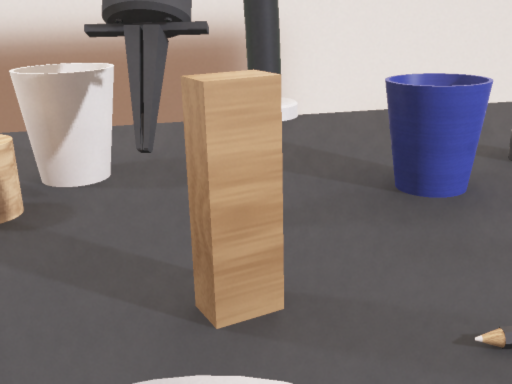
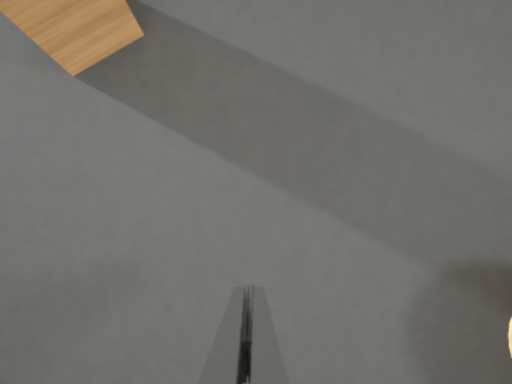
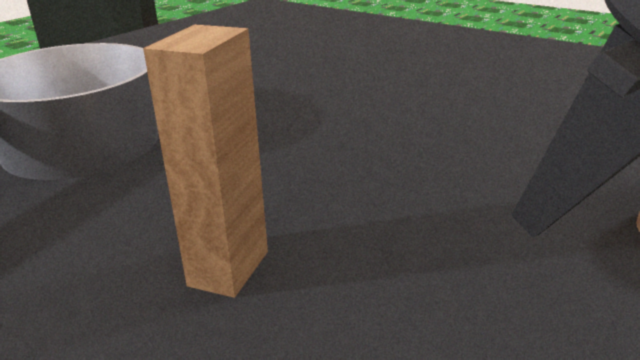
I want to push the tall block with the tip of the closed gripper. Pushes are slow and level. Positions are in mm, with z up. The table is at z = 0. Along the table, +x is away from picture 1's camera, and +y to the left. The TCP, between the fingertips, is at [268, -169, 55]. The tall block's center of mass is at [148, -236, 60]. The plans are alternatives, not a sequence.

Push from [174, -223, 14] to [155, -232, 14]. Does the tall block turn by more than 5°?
No.

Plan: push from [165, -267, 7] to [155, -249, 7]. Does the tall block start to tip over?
No

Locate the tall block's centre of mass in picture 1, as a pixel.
[235, 198]
